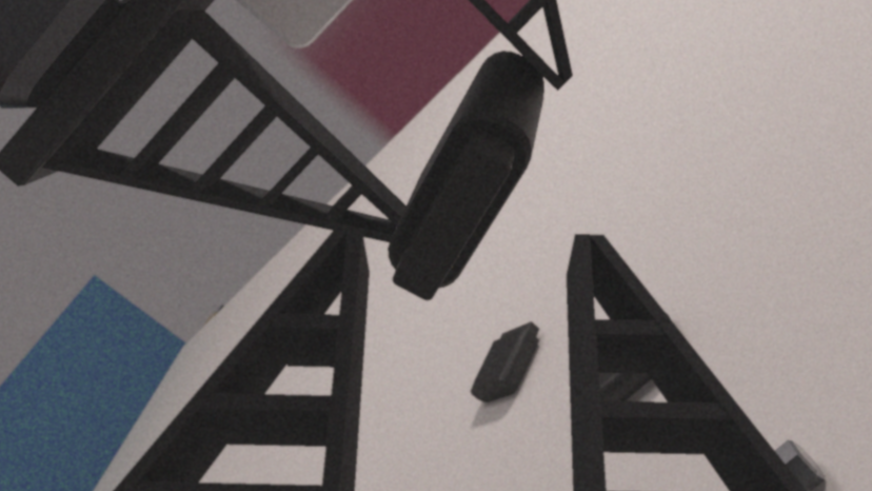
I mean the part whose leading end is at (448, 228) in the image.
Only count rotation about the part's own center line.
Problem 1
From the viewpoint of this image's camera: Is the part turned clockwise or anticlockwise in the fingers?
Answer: anticlockwise
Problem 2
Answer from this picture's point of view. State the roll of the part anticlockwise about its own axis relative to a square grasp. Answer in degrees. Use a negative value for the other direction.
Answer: 16
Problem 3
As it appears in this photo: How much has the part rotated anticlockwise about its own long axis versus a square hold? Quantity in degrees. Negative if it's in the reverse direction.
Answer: 16
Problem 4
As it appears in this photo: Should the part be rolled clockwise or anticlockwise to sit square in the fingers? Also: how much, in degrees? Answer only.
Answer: clockwise, 16°
